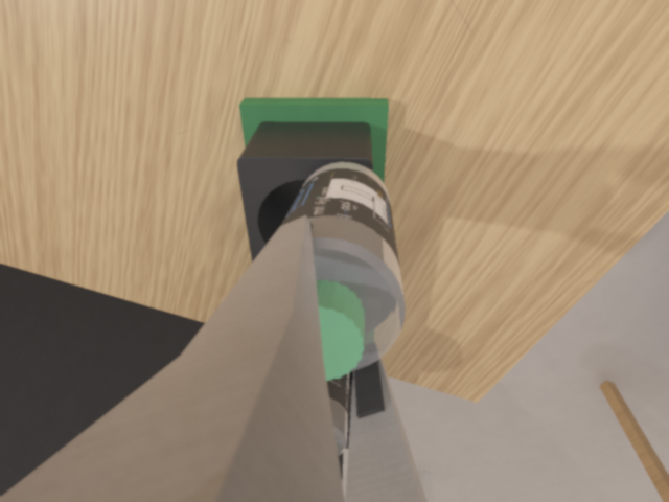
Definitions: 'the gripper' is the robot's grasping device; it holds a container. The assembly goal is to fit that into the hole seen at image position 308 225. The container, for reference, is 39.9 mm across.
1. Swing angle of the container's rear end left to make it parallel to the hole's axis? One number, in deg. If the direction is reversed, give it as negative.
-3
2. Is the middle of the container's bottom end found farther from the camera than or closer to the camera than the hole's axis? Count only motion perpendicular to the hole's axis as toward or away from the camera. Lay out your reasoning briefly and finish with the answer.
Leading end at (344, 207), hole at (308, 225)
Gap along the axis ≈ 5.2 mm
Pushed straight in, it lands at (344, 201)
Its miss has a component of 29.3 px closer to the camera
Scale that way ≈ 1.9 px/mm
Offset = 29.3 / 1.9 = 15.4 mm
=> Closer
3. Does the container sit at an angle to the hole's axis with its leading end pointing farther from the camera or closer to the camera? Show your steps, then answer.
If it were straight, the container would be seen about 29° from end-on
It's seen about 18° from end-on
Its rear end leans 29 - 18 = 11° closer to the camera, so its leading end points farther from the camera
=> Farther
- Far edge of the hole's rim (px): (303, 265)
